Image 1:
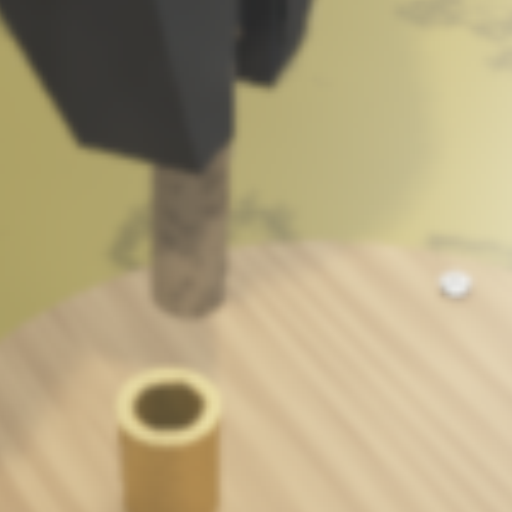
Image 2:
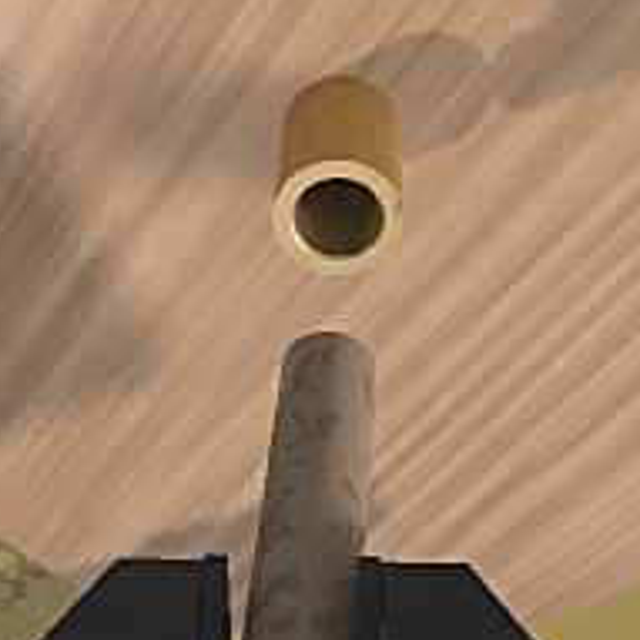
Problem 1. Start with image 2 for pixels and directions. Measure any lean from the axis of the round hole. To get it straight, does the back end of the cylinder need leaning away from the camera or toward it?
Toward the camera
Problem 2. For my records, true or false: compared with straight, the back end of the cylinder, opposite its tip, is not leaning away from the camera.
False
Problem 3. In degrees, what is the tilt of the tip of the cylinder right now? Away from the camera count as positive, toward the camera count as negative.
-3°
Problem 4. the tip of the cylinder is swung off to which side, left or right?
right
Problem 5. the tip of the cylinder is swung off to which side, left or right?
right
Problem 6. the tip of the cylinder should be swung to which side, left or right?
left
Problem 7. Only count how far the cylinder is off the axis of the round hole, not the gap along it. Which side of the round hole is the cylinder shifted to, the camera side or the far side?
The far side, 2.9 mm.
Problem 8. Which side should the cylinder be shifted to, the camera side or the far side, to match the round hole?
The camera side, 2.9 mm.
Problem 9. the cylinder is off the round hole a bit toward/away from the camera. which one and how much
away, 2.9 mm
